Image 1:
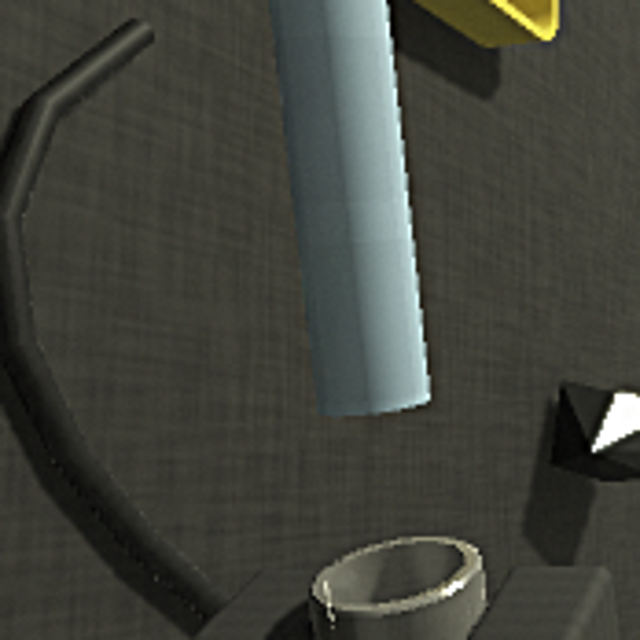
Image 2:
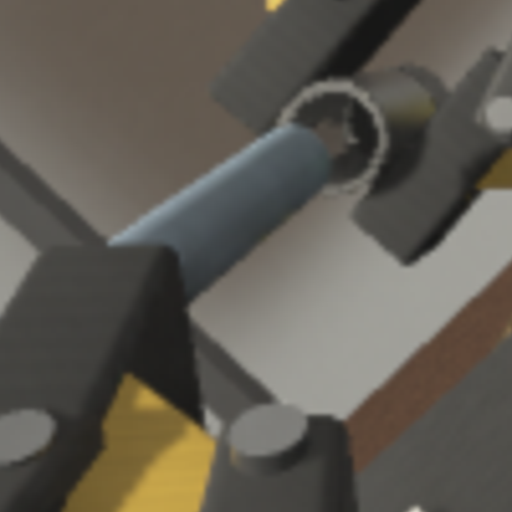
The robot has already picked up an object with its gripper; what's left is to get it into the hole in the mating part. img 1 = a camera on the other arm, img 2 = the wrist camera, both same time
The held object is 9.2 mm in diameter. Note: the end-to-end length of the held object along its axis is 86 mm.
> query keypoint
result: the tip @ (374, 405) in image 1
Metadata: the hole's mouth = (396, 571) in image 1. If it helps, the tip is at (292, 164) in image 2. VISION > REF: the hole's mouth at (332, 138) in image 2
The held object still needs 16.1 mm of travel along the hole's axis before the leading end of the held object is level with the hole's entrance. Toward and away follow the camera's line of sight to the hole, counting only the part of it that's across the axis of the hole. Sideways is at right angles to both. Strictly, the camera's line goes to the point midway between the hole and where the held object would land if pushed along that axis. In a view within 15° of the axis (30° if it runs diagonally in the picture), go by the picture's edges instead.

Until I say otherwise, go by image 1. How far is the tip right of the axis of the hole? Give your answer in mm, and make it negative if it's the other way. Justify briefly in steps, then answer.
Tip at (374, 405), hole at (396, 571)
Gap along the axis ≈ 16.1 mm
Pushed straight in, it lands at (397, 563)
Its miss has a component of 2.2 px right
Scale that way ≈ 12.02 px/mm
Offset = 2.2 / 12.02 = 0.2 mm
Final answer: 0.2
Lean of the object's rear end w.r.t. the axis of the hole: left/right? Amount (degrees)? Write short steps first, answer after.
Tip at (374, 405)
30 mm back along its center line: (336, 73)
If it were straight, that would be at (327, 72)
The difference has a component of 9.9 px right
At about 13.12 px/mm, that's 9.9 / 13.12 = 0.8 mm
Its rear end leans asin(0.8 / 30) = 2° that way, so its tip points left
Final answer: Right, 2°
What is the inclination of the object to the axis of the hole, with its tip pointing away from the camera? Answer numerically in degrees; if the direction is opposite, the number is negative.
-9
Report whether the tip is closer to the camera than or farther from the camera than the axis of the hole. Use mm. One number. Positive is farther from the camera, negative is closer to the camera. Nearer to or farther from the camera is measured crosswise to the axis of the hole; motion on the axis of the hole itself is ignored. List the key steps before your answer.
Image 1: tip at (374, 405), hole at (396, 571)
Image 2: tip at (292, 164), hole at (332, 138)
Let g be the gap along the axis, d the offset away from image 1's camera, and s the offset to the right in image 1
s ≈ 0.2 mm
In image 1 it looks 15.1 mm out along the axis: 0.9 g + 0.43 d = 15.1
In image 2 it looks 1.2 mm across the axis (down is positive): 0.85 d - 0.52 s = 1.2
Solving: g = 16.0 mm, d = 1.5 mm
Final answer: 1.5
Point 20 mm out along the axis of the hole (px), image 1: (367, 369)
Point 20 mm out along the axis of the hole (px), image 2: (287, 155)
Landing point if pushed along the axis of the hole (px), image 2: (328, 150)
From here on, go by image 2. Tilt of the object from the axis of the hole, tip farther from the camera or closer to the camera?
Closer
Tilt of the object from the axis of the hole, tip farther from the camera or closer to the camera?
Closer
